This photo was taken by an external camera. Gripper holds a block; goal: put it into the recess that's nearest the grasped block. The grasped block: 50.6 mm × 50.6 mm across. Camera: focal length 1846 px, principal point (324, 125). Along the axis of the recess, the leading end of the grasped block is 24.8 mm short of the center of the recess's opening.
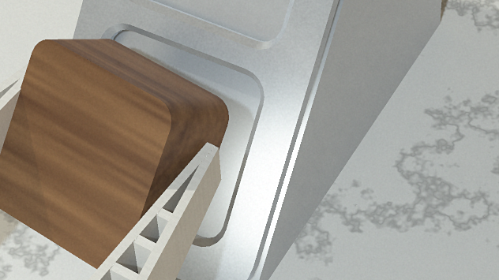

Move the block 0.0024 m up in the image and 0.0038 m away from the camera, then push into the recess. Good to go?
Not yet. Swing the block's tail end 6° down in the image and 9° toward the camera, pivoting on its leading end. Roll it 4° counterclockwise, as seen from its tail end. Then make that move, and slide it straight in.

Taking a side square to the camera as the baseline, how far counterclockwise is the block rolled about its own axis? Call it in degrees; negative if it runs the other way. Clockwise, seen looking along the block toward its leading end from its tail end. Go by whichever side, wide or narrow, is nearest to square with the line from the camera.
-29
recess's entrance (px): (162, 135)
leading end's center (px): (137, 150)
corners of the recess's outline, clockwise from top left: (110, 24), (263, 82), (214, 246), (66, 184)
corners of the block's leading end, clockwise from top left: (99, 32), (234, 105), (176, 271), (46, 192)
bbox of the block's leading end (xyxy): [46, 32, 234, 271]
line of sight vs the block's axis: 38°
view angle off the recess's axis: 27°
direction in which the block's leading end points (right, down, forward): [0.53, -0.05, 0.85]
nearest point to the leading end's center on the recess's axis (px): (123, 145)
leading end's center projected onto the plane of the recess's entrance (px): (175, 139)
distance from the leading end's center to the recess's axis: 0.0045 m
